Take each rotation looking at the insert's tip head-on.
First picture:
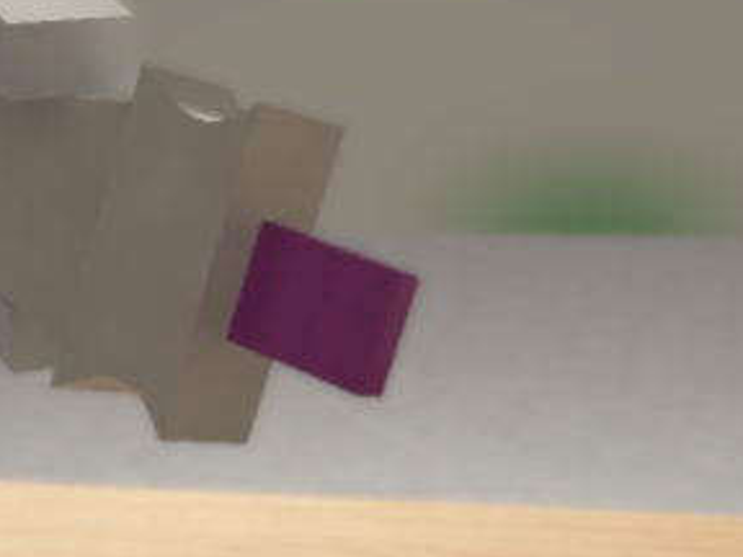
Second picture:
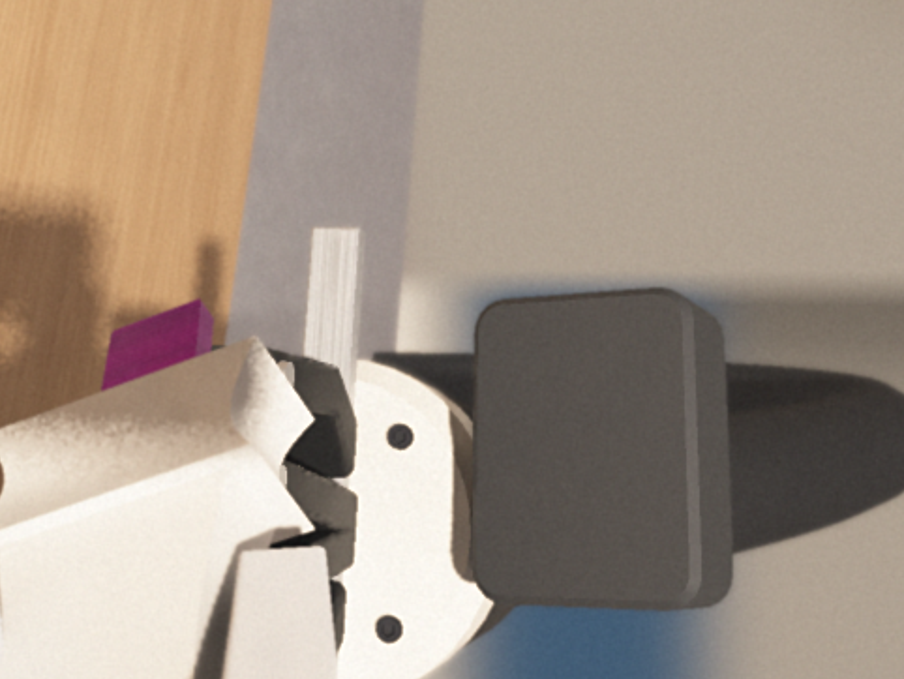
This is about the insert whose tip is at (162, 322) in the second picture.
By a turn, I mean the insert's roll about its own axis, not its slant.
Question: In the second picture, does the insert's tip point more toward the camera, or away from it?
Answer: Away

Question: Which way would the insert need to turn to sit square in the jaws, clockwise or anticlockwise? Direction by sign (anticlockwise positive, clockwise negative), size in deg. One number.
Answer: 22

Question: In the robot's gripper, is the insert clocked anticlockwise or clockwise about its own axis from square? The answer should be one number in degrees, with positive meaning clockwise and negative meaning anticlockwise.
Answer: 22
